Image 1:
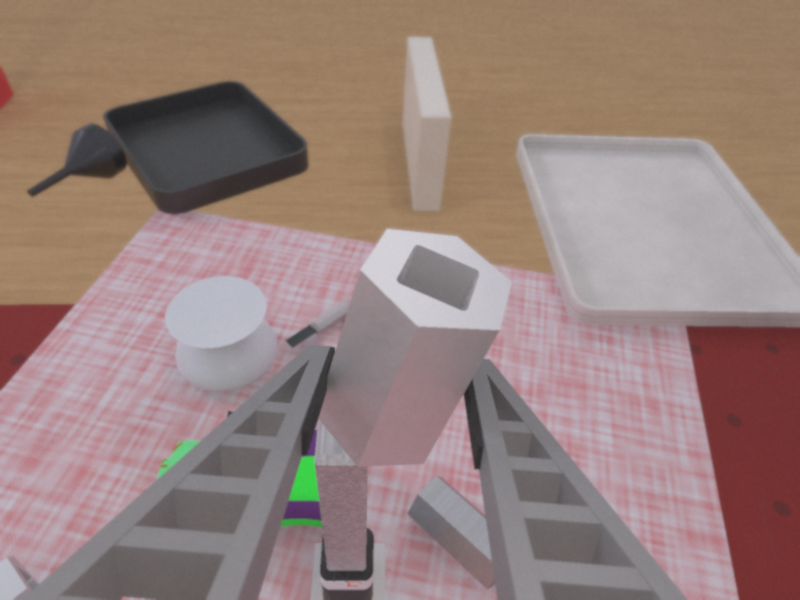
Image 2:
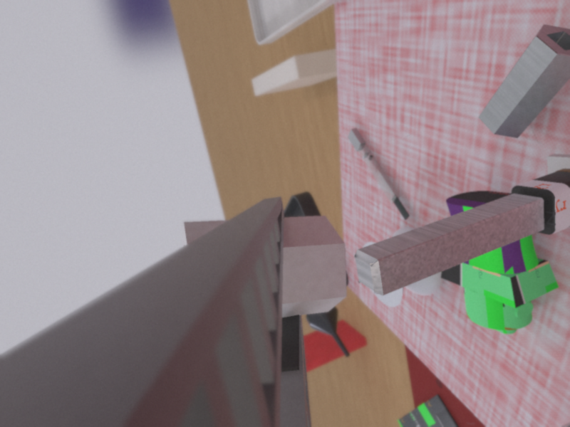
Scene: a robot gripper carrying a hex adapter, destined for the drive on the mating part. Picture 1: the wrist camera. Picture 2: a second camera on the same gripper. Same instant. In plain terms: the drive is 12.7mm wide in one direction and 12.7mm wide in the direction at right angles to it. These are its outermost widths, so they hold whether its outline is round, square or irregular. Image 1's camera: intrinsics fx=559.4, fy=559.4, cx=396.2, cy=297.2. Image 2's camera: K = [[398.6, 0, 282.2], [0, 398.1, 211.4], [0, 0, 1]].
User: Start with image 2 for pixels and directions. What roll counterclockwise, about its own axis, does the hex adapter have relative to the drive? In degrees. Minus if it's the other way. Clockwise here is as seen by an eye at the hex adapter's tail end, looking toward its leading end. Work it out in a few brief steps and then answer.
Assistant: Across its leading end, its midline runs from (320, 295) to (335, 228)
Matched to the drive, that would run from (325, 302) to (329, 223)
So it's rolled about 19° clockwise
Answer: -19
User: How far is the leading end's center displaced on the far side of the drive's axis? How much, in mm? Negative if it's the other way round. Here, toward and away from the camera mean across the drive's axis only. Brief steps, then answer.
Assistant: Image 2: leading end at (327, 263), drive at (364, 274)
Image 1: leading end at (379, 415), drive at (342, 437)
Let g be the gap along the axis, d the offset away from image 2's camera, and s the offset downward in image 2
s ≈ -6.9 mm
In image 2 it looks 9.0 mm out along the axis: 0.9 g + 0.44 d + 0.01 s = 9.0
In image 1 it looks 4.2 mm out along the axis: 0.5 g + 0.8 d - 0.33 s = 4.2
Solving: g = 12.8 mm, d = -5.6 mm
Answer: -5.6
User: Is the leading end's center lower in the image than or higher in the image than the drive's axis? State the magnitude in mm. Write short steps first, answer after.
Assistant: Leading end at (327, 263), drive at (364, 274)
Gap along the axis ≈ 13.0 mm
Pushed straight on, it lands at (363, 250)
Its miss has a component of 22.1 px up in the image
Scale that way ≈ 3.19 px/mm
Offset = 22.1 / 3.19 = 6.9 mm
Answer: higher, 6.9 mm
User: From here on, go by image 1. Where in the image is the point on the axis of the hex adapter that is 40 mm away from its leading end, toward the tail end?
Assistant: (436, 284)
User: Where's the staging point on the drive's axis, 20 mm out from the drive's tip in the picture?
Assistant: (339, 389)
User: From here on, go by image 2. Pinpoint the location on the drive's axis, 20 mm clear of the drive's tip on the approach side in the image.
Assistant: (309, 295)
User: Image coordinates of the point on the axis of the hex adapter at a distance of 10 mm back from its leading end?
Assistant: (296, 266)
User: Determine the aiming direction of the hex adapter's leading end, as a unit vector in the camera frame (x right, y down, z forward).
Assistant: [0.95, -0.04, 0.30]
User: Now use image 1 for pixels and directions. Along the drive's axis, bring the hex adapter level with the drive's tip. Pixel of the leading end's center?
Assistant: (378, 444)
